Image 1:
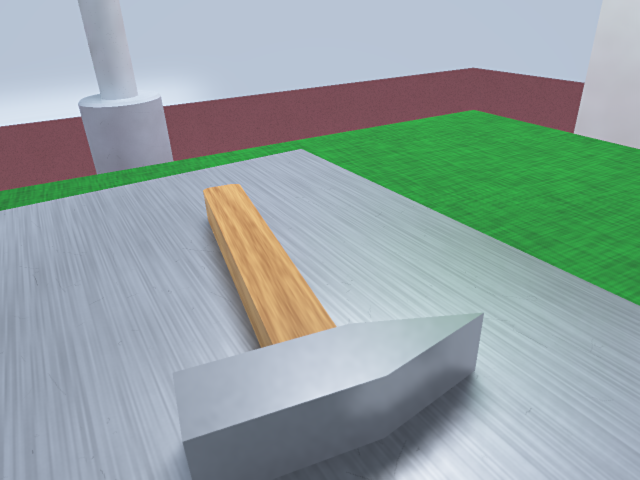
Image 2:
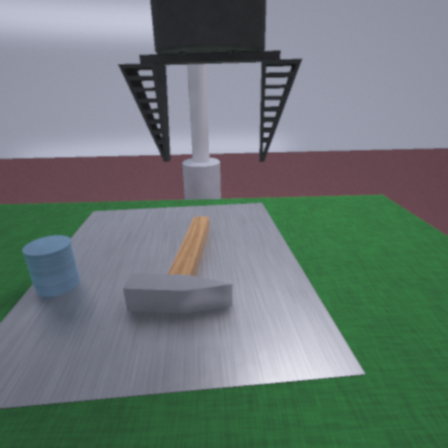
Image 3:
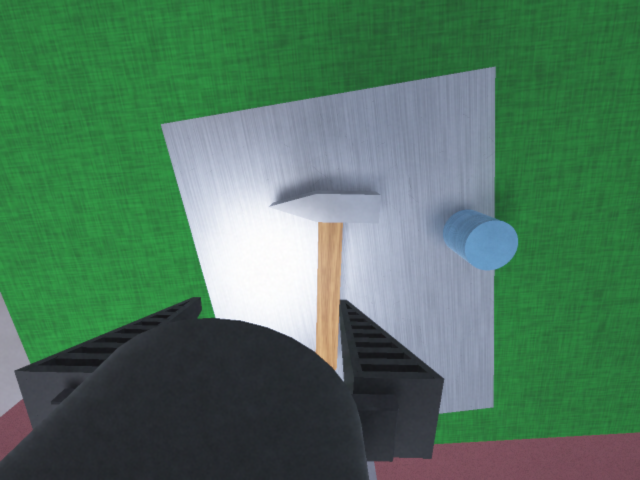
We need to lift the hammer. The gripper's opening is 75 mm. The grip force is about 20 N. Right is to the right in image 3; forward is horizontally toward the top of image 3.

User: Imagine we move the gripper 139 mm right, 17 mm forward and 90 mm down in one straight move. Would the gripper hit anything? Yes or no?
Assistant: Yes

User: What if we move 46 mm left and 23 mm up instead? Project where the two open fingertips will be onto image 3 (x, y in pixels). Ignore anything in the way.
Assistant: (85, 326) and (244, 329)

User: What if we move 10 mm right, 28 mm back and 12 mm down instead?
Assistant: (230, 335) and (353, 337)
